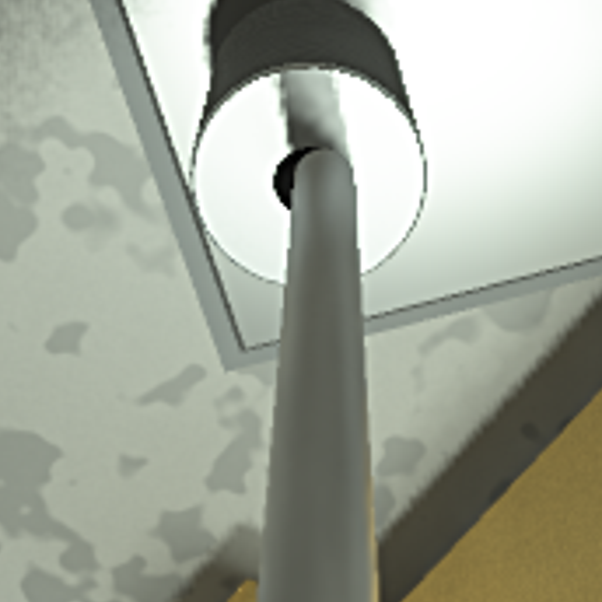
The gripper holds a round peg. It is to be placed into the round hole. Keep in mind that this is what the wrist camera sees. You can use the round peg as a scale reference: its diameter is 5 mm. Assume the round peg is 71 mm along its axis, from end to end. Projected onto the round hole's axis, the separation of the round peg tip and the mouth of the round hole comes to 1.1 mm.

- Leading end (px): [324, 179]
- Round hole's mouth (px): [308, 182]
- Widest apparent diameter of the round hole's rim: 72 px
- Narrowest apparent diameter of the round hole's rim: 68 px
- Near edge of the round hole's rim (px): [307, 147]
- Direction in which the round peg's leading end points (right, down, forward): [0.02, -0.44, 0.90]
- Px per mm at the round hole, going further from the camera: 11.5
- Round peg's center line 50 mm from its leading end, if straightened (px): [346, 563]
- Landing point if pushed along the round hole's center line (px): [324, 174]
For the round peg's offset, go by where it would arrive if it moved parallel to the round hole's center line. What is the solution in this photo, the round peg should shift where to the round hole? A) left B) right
A
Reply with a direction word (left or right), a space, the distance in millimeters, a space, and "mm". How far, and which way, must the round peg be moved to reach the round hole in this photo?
left 1 mm
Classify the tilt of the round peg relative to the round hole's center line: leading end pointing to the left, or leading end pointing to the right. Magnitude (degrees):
Right, 1.4°
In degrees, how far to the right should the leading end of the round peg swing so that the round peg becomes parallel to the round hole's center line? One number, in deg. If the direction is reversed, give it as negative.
-1.4
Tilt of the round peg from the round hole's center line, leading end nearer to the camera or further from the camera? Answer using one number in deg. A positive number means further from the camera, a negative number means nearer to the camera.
+1.1
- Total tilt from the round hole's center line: 1.7°
